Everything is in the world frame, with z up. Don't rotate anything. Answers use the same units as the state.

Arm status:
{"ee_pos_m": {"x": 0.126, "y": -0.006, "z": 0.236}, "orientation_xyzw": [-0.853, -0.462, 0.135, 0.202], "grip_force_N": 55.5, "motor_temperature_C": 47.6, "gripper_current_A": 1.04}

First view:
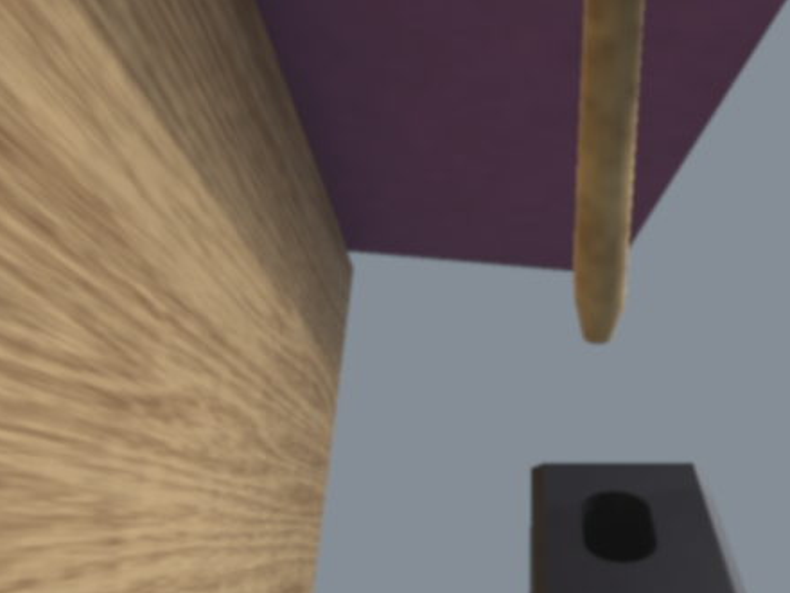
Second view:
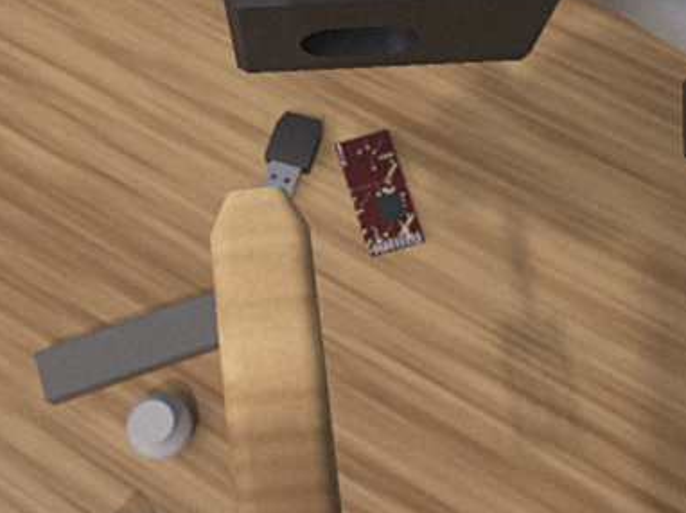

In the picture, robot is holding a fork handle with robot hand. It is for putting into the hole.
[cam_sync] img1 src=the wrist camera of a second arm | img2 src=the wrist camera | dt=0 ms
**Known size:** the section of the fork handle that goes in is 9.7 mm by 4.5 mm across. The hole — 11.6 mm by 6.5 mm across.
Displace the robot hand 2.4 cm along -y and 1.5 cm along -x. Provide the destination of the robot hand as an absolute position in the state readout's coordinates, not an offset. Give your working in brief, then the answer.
Now at {"x": 0.126, "y": -0.006, "z": 0.236}
Move by {"x": -0.015, "y": -0.024, "z": 0.000}
x: 0.126 - 0.015 = 0.111
y: -0.006 - 0.024 = -0.030
z: 0.236 + 0.000 = 0.236
Answer: {"x": 0.111, "y": -0.030, "z": 0.236}
